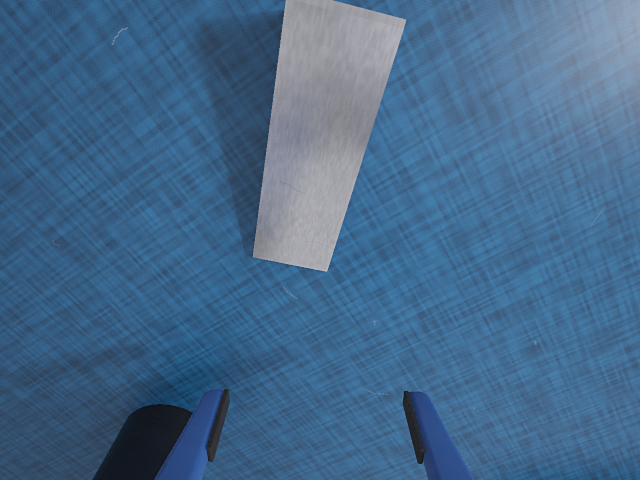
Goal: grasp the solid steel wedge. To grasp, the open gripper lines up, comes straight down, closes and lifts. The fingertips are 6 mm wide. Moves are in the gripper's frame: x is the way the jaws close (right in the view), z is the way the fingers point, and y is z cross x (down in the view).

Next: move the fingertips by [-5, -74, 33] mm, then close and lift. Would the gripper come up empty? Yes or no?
No

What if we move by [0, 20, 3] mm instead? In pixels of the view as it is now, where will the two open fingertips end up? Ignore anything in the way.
[236, 428] and [395, 429]

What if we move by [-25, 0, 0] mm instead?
[155, 394] and [329, 395]

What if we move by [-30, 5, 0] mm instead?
[143, 405] and [314, 407]

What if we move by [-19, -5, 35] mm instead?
[201, 320] and [341, 322]

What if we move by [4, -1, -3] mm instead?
[240, 401] and [418, 403]

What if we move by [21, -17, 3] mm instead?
[289, 349] and [468, 351]

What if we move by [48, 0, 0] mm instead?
[371, 396] and [544, 398]
